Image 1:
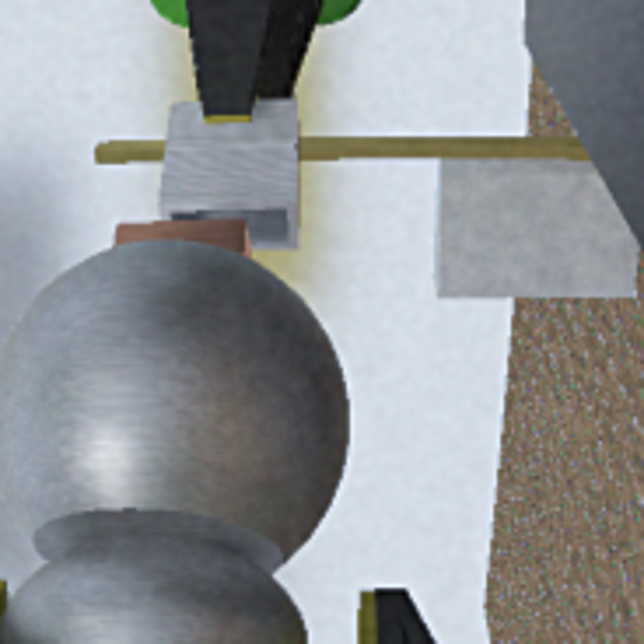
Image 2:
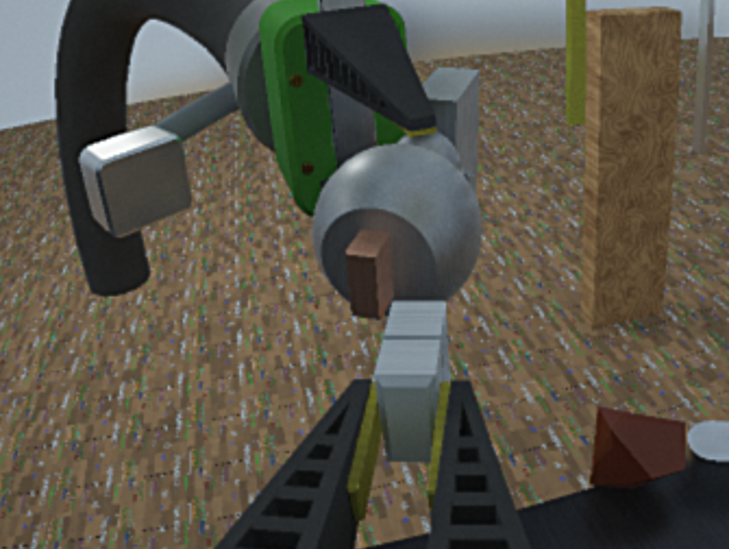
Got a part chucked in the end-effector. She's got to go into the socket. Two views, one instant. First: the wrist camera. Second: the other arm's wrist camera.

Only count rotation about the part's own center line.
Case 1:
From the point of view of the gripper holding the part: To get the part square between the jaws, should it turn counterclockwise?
No
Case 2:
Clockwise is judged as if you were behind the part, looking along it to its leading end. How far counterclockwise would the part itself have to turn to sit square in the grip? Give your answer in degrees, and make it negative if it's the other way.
-3
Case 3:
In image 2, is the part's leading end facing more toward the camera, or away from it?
Toward
